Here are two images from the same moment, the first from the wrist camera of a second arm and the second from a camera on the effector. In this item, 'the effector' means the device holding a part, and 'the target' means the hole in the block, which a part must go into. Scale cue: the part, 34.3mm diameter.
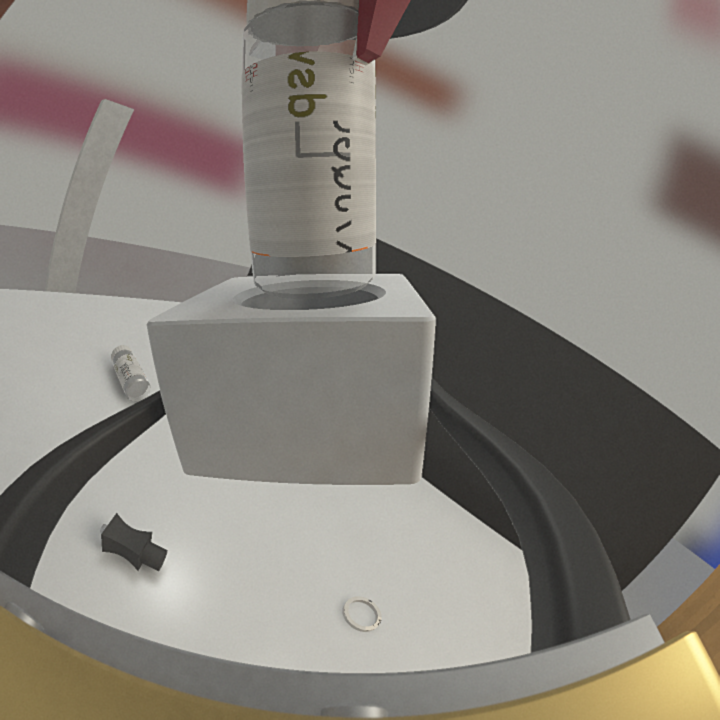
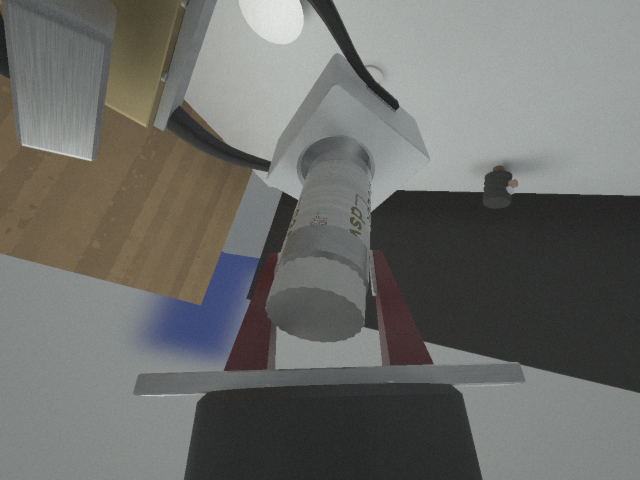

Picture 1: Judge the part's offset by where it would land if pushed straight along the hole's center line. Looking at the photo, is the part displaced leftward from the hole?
No

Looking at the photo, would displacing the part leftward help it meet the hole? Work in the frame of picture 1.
Yes

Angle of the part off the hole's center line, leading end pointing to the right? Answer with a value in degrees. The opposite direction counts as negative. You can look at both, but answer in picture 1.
+1

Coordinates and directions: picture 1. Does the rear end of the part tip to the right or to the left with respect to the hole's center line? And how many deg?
Left, 1 degree

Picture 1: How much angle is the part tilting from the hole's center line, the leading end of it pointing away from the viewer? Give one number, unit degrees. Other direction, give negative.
+7

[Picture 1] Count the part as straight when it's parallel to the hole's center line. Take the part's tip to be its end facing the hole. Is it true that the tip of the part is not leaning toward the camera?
Yes
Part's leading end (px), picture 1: [314, 281]
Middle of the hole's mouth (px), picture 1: [309, 291]
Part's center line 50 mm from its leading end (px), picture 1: [308, 103]
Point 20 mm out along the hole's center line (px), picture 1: [307, 219]
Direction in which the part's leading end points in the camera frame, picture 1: [0.01, 0.88, 0.48]
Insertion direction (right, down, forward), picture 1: [0.00, 0.93, 0.37]
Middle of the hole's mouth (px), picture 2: [335, 171]
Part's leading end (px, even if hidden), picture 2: [339, 178]
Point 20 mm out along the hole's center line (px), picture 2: [334, 194]
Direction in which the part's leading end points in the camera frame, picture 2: [0.13, -0.68, 0.72]
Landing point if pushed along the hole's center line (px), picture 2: [339, 176]
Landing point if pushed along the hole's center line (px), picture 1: [315, 289]

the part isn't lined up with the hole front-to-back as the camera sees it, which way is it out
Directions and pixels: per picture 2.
back, away from the camera

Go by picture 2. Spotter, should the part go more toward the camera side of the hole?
Yes
